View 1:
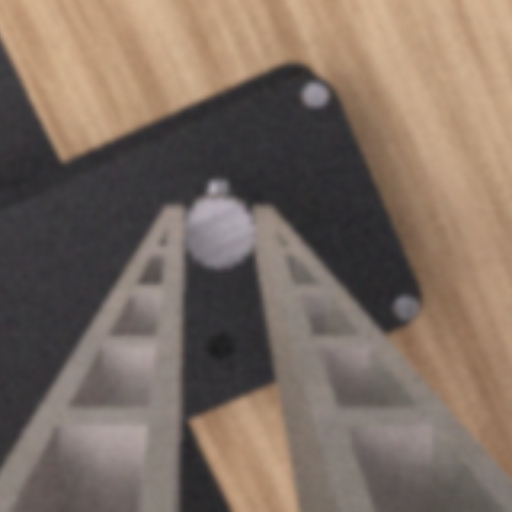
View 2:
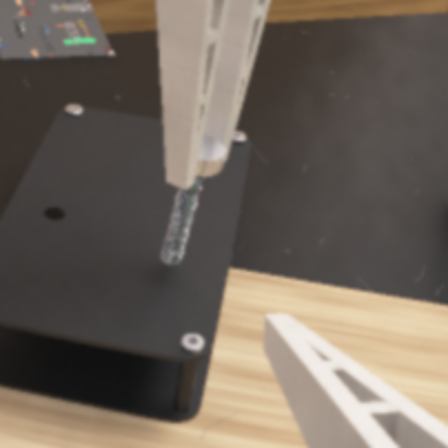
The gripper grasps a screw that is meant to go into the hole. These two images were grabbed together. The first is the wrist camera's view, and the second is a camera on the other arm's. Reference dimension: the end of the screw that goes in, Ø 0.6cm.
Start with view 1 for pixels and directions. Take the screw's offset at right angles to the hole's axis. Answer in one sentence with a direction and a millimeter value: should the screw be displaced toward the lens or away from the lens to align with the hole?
It should be displaced 43 mm away from the lens.

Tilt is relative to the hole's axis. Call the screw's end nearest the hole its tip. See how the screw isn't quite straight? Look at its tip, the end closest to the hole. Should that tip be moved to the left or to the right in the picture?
Left

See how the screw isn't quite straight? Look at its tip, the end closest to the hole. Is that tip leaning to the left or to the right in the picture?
Right

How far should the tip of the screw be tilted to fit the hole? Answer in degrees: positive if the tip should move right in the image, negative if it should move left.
-3°

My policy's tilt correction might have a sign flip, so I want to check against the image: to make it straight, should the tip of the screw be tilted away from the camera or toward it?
The tip should be tilted toward the camera.
